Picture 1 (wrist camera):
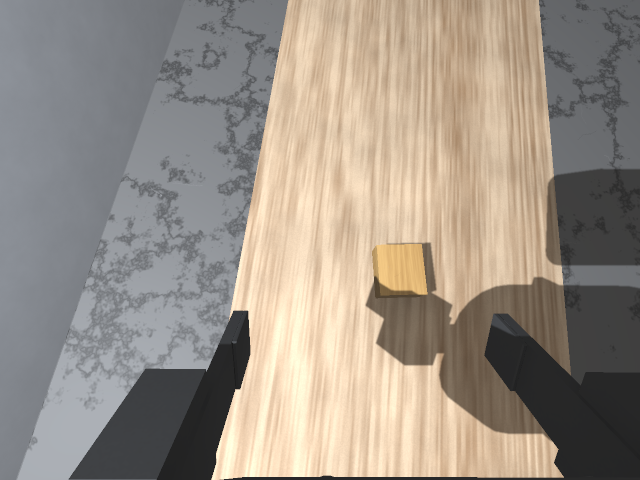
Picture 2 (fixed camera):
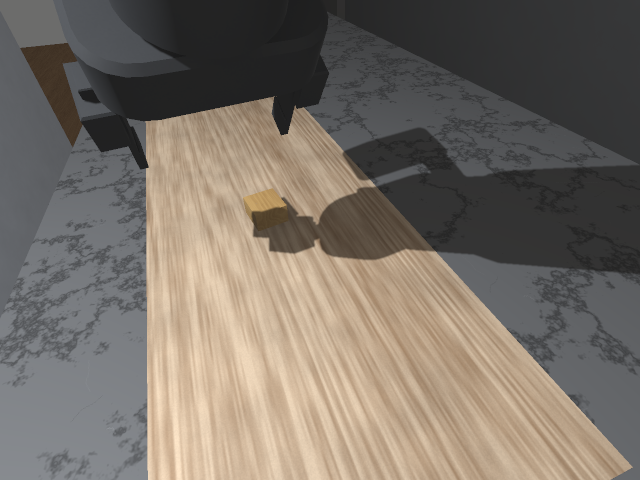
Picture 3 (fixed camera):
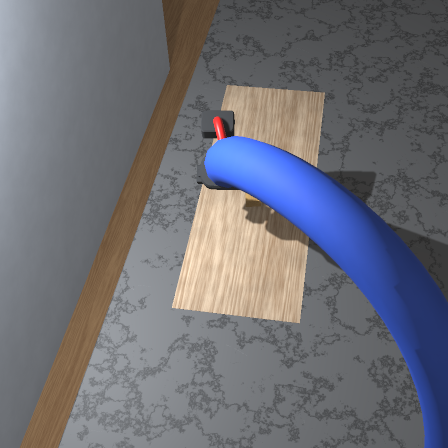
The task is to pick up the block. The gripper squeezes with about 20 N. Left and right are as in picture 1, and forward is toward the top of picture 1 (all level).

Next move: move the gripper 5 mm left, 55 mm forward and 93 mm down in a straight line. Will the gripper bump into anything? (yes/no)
yes
